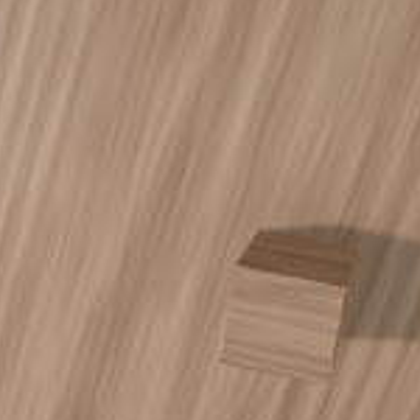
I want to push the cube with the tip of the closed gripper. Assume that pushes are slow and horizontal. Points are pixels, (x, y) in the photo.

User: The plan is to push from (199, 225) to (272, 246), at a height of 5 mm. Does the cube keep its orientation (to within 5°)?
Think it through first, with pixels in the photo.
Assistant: In the photo, it goes mostly right.
The center of mass is at (292, 304). Projected to the push's height, it's at (297, 291).
The push's line passes above the center of mass.
Pushing right, above the center of mass, turns it clockwise.
Answer: No
